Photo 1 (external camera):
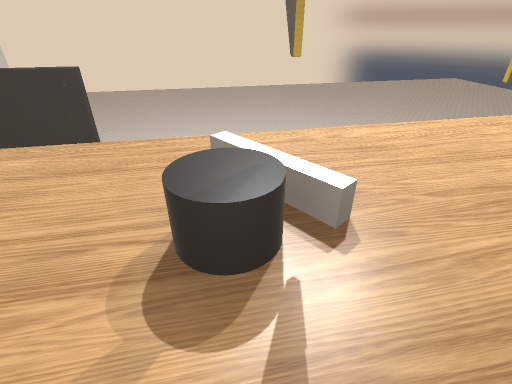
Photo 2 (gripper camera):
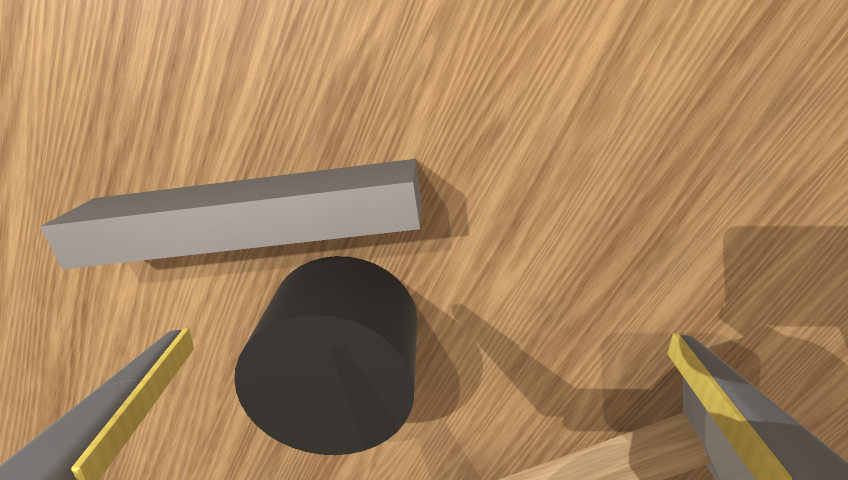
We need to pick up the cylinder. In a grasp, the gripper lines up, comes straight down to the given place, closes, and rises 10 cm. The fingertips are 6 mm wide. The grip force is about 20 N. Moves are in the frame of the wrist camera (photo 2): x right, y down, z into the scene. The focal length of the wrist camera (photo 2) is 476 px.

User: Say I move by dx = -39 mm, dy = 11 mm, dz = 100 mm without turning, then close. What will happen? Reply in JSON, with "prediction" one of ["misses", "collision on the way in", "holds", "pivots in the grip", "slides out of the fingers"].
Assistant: {"prediction": "holds"}

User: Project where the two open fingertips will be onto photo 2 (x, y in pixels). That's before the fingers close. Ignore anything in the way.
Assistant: (215, 316) and (457, 318)
